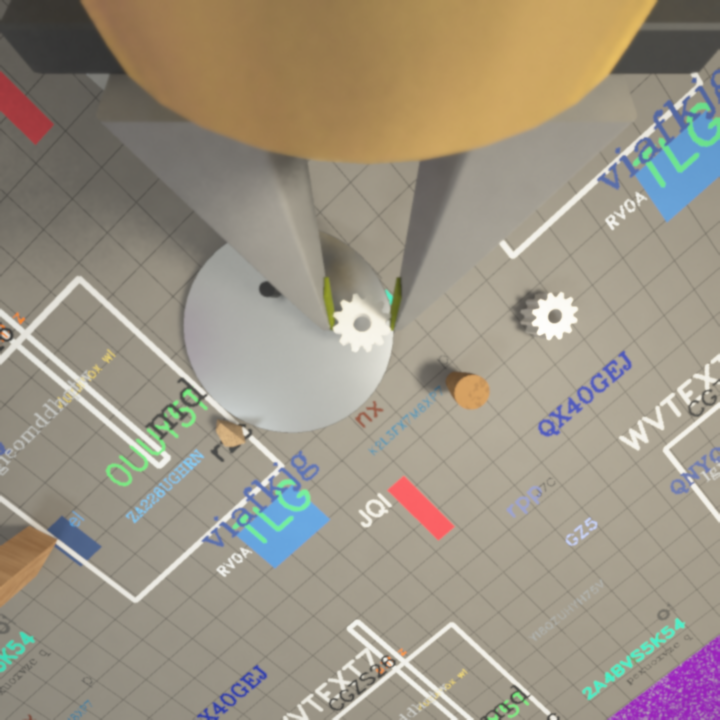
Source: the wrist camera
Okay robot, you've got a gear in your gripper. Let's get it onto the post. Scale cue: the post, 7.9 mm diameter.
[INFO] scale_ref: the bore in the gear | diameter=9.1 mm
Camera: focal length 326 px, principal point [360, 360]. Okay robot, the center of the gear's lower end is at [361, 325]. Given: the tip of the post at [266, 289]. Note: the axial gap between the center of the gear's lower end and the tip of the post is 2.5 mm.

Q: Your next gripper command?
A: Swing the gear's back end 3° right and 9° down in the image, pivoting on its leading end. Shift the gear 47.1 mm left and 17.8 mm up in the image. Then push it straight on.
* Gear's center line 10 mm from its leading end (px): [362, 323]
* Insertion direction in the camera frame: [-0.05, -0.17, 0.98]
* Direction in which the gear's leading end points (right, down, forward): [0.00, 0.00, 1.00]
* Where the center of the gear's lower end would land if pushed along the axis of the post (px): [361, 325]
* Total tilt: 10°
